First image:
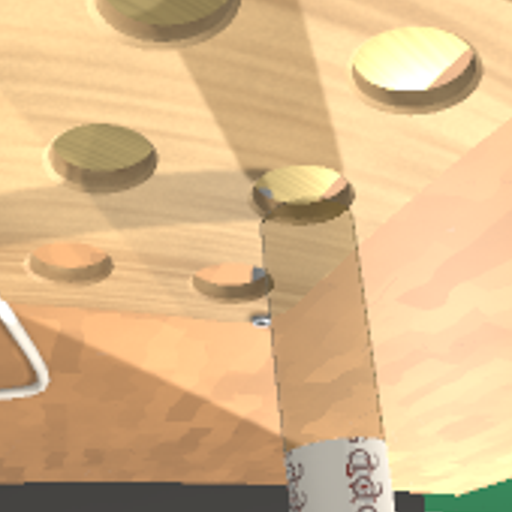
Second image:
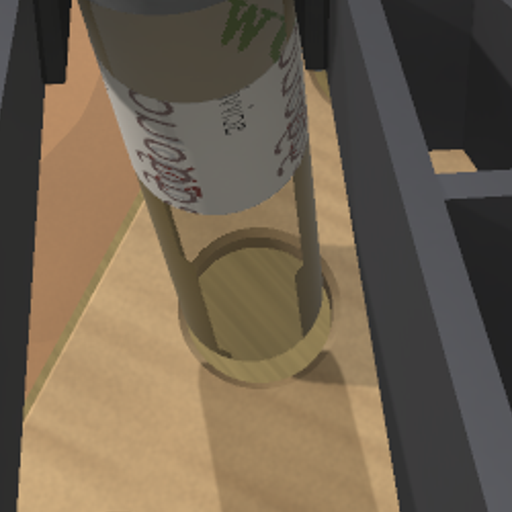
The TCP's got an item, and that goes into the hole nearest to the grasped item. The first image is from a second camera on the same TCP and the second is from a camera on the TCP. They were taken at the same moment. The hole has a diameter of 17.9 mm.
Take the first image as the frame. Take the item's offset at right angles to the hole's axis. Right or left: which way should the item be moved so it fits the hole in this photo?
left

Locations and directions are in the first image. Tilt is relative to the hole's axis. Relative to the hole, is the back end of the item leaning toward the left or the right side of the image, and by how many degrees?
Toward the right side, 5 degrees

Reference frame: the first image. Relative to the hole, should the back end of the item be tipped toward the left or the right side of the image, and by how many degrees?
Toward the left side, 5 degrees

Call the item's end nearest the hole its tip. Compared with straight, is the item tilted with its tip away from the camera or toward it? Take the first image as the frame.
It's tilted with its tip toward the camera.

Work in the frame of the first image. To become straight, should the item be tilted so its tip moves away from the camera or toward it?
It should be tilted so its tip moves away from the camera.
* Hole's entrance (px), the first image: (300, 197)
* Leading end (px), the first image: (306, 219)
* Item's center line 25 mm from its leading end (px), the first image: (321, 341)
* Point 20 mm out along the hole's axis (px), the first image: (301, 287)
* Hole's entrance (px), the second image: (259, 306)
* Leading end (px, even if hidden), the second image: (252, 293)
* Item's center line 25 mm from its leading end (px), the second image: (234, 211)
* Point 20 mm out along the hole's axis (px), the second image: (263, 253)
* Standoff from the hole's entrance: 5 mm
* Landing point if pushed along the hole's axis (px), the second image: (251, 306)
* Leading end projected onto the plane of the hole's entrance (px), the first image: (306, 196)

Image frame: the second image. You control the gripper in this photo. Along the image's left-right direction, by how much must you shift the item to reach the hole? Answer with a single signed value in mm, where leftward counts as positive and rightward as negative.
-1 mm

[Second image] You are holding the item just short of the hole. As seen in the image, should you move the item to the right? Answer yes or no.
Yes
